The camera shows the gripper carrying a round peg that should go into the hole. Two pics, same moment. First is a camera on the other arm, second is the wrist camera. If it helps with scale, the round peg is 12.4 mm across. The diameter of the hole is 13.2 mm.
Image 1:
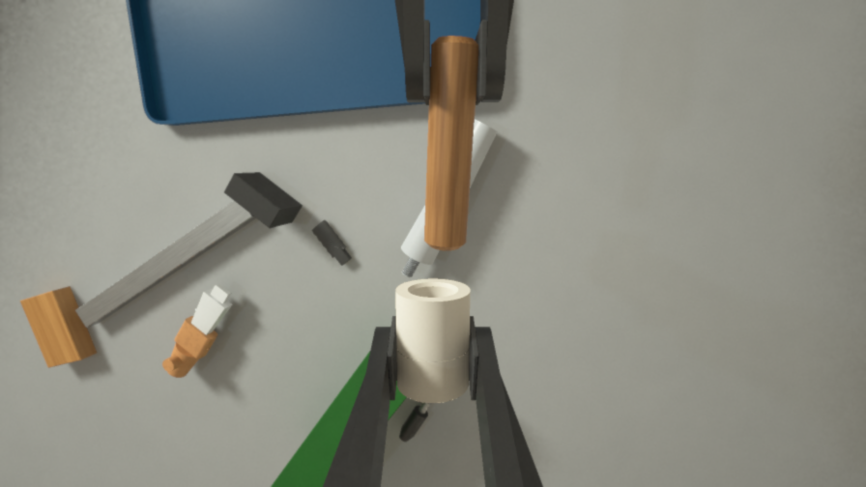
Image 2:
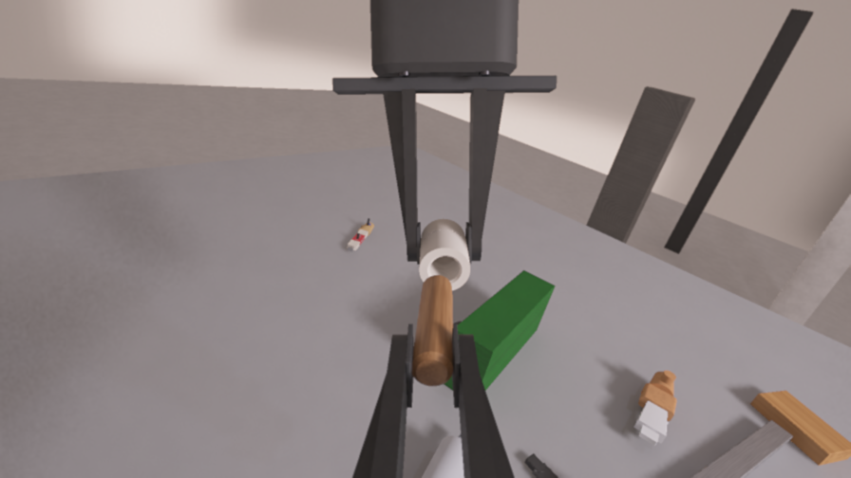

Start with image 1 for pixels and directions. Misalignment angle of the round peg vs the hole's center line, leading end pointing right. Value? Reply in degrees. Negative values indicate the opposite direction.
-2

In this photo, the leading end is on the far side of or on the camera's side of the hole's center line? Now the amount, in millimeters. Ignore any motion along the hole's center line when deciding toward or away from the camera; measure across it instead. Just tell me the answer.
0 mm

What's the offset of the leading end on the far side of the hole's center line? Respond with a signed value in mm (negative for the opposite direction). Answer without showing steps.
0

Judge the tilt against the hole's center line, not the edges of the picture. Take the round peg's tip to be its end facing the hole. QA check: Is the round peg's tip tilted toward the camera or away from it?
The tip is tilted 7° away from the camera.

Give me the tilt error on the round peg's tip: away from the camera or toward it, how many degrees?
Away from the camera, 7°

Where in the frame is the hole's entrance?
(433, 289)

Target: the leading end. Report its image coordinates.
(444, 245)

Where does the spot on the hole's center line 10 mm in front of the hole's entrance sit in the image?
(433, 257)

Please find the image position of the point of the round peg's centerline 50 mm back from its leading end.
(454, 62)

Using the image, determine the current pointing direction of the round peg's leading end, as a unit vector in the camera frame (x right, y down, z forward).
[-0.04, 0.95, 0.31]

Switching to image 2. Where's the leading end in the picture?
(437, 286)

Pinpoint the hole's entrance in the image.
(444, 270)

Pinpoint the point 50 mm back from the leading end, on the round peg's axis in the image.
(432, 360)

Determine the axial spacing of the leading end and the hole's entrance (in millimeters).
13 mm

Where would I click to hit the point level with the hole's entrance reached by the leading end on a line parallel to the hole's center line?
(436, 270)

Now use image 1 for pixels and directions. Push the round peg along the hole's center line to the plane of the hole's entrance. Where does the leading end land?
(444, 289)

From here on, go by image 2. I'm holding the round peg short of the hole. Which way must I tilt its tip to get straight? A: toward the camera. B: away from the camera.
A
